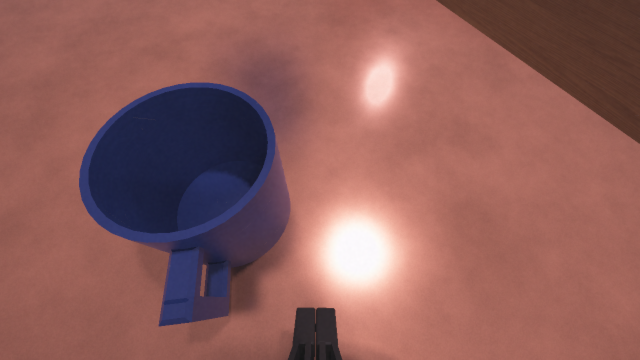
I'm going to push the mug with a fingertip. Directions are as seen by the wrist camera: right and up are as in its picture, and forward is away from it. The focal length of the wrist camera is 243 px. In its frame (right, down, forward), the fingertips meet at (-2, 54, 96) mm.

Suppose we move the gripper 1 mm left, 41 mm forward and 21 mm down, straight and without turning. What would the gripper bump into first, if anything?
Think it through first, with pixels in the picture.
Path of the gripper's tip: (315, 316) to (315, 311)
Height above the table: 61 mm to 14 mm
Nothing is in the way.
Answer: Nothing
